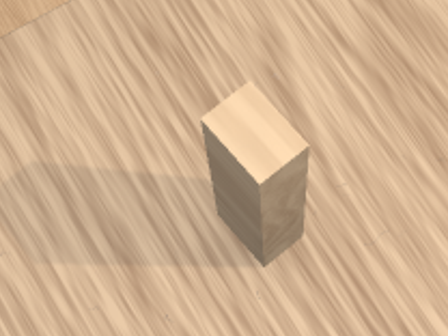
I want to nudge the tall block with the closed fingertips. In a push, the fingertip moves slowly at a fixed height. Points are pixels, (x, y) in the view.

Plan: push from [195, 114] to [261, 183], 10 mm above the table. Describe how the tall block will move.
It slides, and turns clockwise by about 20° (seen from above).
